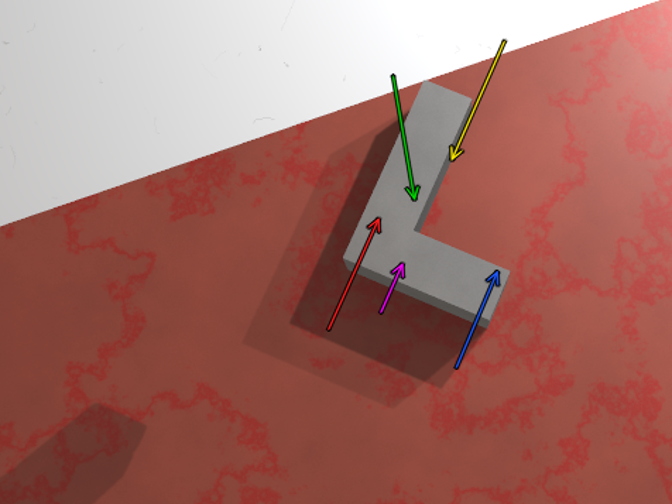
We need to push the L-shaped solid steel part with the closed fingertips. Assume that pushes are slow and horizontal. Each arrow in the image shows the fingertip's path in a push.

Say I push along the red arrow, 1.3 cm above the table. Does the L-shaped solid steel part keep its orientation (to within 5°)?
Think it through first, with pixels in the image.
The push goes from [328, 329] to [378, 219].
In the image, it goes mostly up.
The center of mass is at [423, 217].
The push's line passes left of the center of mass.
Pushing up, left of the center of mass, turns it clockwise.
Answer: No
